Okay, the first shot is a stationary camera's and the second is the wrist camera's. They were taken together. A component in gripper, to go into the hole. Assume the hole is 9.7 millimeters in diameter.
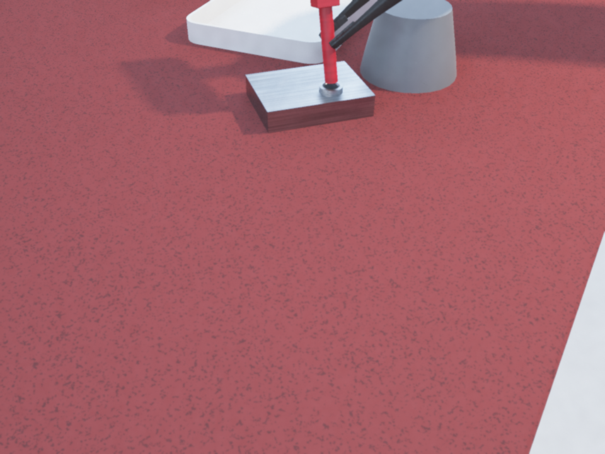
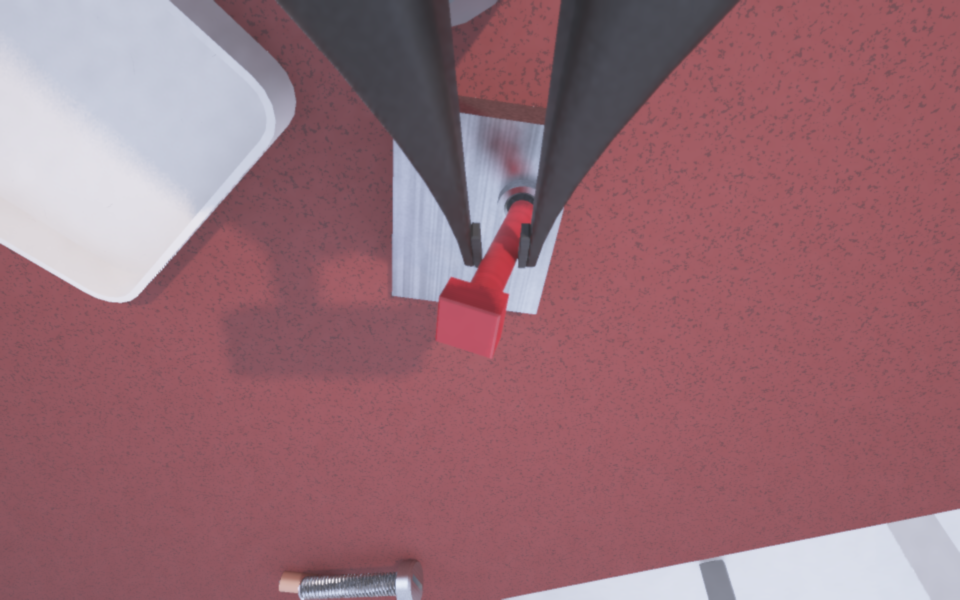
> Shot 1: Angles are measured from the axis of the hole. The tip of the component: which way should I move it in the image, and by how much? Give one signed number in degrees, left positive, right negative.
6.6°
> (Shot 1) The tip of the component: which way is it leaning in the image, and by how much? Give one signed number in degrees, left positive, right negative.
-6.6°
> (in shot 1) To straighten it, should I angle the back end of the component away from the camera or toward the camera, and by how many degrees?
Toward the camera, 12.7 degrees
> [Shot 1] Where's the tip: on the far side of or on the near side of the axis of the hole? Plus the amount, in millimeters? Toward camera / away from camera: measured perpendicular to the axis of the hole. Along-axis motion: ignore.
0.4 mm to the near side
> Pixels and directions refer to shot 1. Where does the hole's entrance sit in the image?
[331, 85]
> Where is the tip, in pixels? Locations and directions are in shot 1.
[331, 82]
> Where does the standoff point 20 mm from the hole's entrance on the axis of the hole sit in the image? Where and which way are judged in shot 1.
[332, 56]
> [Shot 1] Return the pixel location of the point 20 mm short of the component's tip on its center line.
[328, 50]
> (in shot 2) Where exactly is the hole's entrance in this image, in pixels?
[521, 208]
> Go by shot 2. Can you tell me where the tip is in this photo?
[523, 212]
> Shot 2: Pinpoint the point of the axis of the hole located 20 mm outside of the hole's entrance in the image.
[522, 243]
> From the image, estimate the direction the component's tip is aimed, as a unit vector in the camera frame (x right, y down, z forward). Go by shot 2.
[0.29, -0.60, 0.74]
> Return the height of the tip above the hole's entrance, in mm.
2.6
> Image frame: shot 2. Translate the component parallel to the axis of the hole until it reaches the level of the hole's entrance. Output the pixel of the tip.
[523, 208]
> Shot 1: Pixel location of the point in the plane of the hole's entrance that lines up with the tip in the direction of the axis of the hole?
[331, 85]
